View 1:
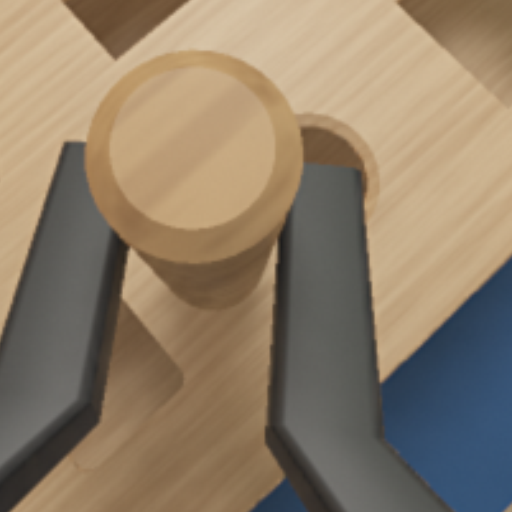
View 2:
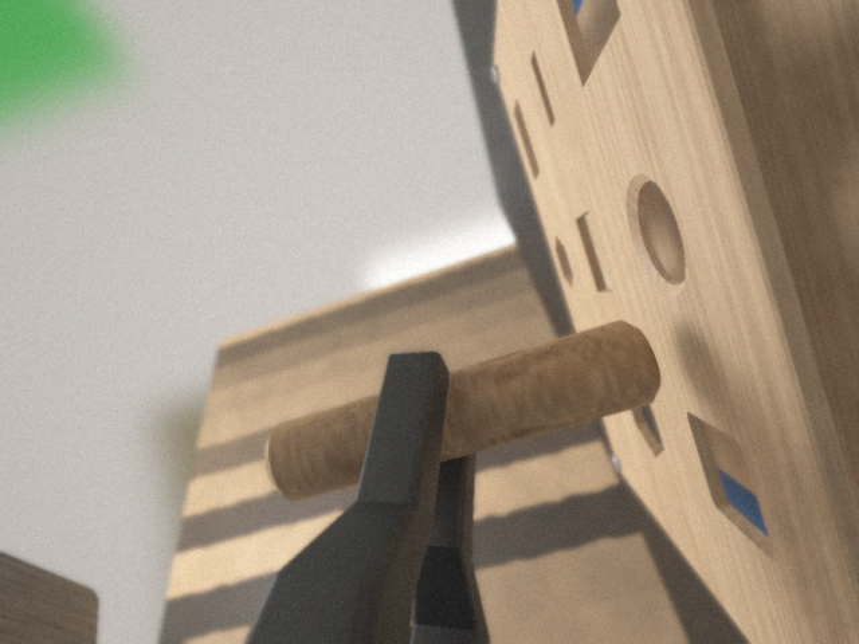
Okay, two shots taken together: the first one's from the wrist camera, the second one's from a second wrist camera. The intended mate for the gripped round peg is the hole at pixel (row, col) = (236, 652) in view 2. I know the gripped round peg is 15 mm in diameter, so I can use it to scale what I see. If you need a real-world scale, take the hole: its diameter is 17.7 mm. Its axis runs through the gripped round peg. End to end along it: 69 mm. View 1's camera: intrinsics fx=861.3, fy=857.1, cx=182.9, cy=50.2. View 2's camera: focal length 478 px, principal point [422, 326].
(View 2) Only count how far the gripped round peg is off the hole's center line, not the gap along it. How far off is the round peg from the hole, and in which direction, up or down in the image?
19.0 mm down
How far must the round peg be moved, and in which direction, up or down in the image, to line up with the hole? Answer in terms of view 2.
19.0 mm up
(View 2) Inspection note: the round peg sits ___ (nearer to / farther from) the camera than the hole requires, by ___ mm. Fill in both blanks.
Farther from, 3.0 mm
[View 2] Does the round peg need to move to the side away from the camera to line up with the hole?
No
